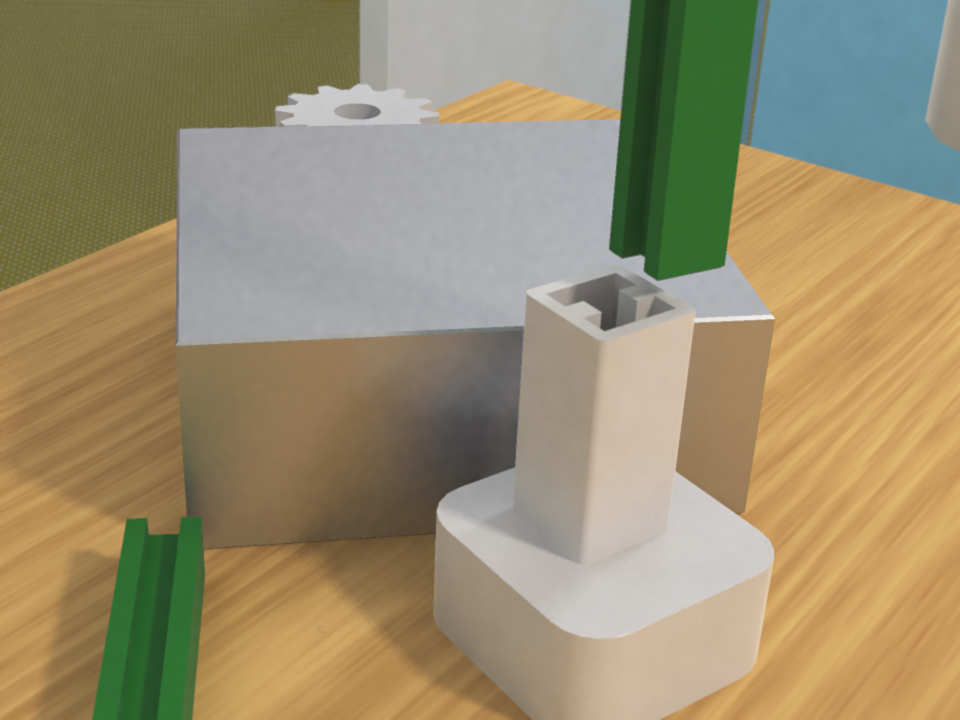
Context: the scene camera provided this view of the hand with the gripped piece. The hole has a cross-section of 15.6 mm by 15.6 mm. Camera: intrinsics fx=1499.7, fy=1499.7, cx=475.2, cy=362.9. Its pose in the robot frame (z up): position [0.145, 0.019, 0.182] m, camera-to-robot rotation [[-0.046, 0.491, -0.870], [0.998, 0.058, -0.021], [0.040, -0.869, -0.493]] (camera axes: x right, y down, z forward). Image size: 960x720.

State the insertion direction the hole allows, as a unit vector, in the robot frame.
[0.00, 0.00, -1.00]

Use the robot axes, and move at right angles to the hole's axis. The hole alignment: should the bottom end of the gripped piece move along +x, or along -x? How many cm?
+x, 0.66 cm

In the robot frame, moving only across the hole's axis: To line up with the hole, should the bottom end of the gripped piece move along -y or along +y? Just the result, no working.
-y

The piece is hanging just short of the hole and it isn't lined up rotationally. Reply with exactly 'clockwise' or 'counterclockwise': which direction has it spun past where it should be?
clockwise

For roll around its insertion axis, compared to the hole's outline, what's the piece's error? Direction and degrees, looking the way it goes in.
Clockwise 6°

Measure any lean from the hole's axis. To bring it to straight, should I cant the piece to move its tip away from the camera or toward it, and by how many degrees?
Tip away from the camera, 2°

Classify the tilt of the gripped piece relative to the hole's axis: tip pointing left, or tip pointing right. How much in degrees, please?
0°

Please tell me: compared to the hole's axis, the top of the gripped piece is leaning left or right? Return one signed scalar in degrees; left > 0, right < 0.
0

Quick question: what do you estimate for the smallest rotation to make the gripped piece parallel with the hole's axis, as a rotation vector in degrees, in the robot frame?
[0, 2, 0]

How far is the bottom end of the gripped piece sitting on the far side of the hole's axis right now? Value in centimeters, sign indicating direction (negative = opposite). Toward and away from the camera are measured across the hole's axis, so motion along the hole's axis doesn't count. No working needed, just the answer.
0.75

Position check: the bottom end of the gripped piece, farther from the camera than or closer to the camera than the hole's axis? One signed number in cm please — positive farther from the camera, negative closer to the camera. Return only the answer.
0.75

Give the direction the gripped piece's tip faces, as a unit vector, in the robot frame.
[0.04, 0.00, -1.00]
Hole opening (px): (610, 301)
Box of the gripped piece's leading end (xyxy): [615, 242, 717, 279]
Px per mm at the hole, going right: 6.0
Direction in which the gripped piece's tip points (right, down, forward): [-0.04, 0.89, 0.46]
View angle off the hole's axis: 63°
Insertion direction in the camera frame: [-0.04, 0.87, 0.49]
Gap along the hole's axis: 0.49 cm
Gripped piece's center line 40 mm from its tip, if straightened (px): (692, 29)
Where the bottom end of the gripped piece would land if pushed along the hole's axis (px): (663, 286)
